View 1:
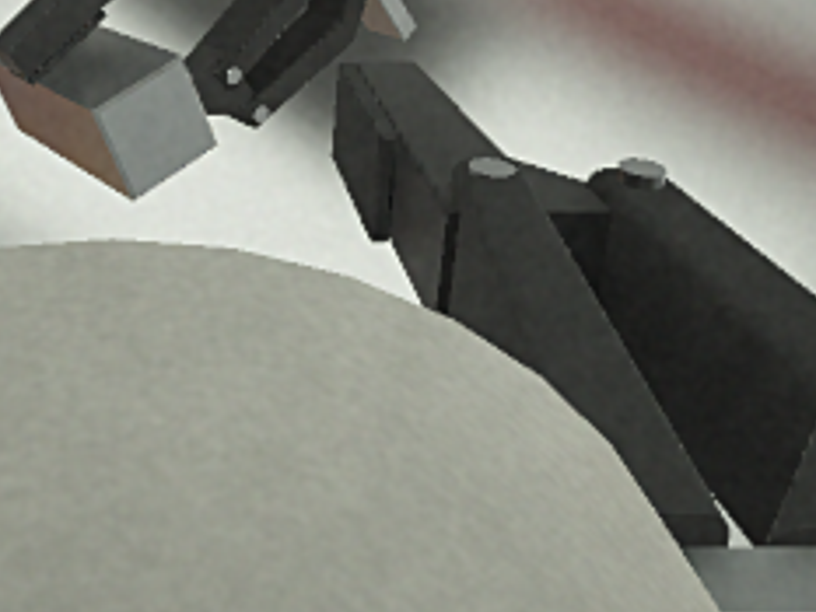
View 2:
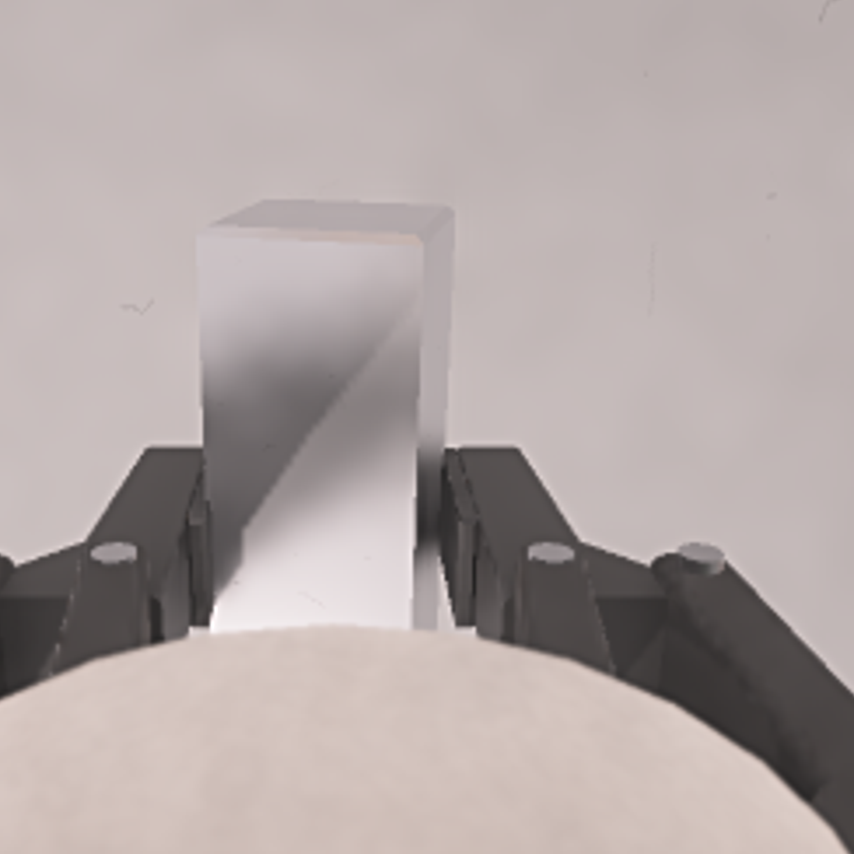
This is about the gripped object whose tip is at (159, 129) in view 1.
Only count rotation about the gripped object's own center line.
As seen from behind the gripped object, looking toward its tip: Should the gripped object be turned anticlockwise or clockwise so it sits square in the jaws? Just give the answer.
clockwise

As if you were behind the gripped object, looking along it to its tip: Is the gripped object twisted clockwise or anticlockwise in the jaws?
anticlockwise

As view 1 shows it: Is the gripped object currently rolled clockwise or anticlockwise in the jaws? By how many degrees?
13° clockwise
